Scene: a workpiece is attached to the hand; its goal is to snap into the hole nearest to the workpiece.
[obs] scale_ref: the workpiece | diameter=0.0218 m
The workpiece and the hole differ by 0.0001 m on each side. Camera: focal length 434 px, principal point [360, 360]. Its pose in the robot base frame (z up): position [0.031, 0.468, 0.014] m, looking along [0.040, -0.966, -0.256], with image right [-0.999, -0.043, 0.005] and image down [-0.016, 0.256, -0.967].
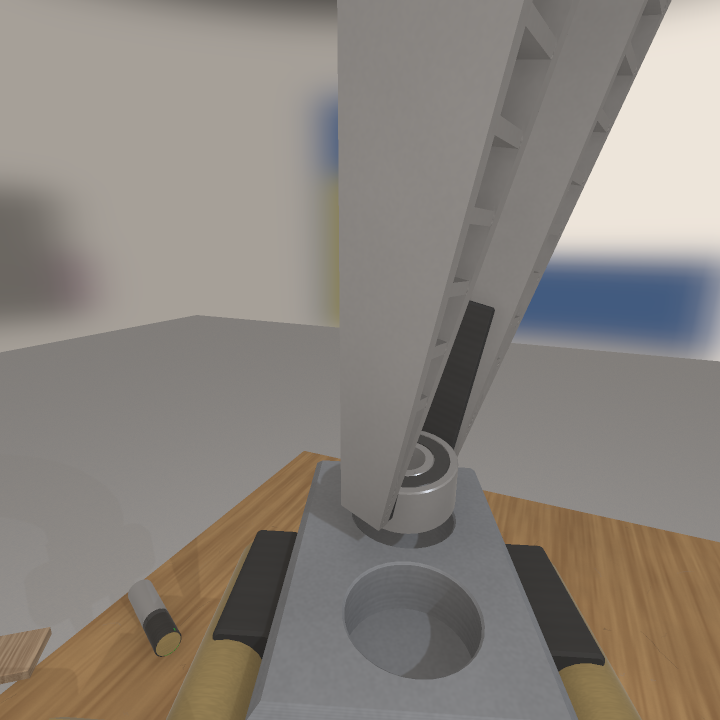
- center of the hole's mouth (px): [403, 513]
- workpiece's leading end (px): [405, 495]
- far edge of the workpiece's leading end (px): [407, 463]
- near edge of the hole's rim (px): [400, 546]
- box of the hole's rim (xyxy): [353, 486, 453, 547]
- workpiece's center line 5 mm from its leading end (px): [405, 477]
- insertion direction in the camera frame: [-0.03, 0.96, 0.26]
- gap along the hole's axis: 3.4 mm
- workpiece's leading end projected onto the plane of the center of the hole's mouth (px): [404, 508]
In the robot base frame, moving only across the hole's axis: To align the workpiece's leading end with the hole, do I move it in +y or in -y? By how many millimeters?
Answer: +y, 1.8 mm
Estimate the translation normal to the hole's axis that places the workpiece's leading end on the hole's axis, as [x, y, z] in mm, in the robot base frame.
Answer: [0.4, 1.8, 0.0]
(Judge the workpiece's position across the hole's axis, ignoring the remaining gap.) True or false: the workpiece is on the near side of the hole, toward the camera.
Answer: False
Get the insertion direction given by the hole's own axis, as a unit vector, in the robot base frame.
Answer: [0.03, -0.01, -1.00]
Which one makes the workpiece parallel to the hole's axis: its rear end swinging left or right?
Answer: right
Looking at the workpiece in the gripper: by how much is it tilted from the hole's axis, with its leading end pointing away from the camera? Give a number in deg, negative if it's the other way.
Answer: +11
